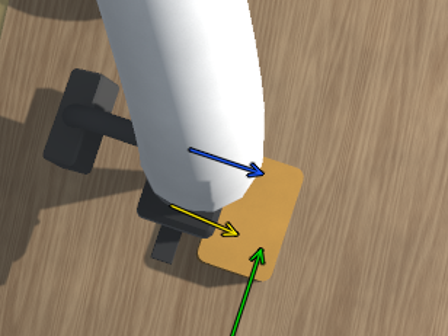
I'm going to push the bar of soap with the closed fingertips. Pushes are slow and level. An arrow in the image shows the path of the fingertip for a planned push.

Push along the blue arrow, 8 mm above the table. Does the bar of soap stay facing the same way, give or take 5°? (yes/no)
no
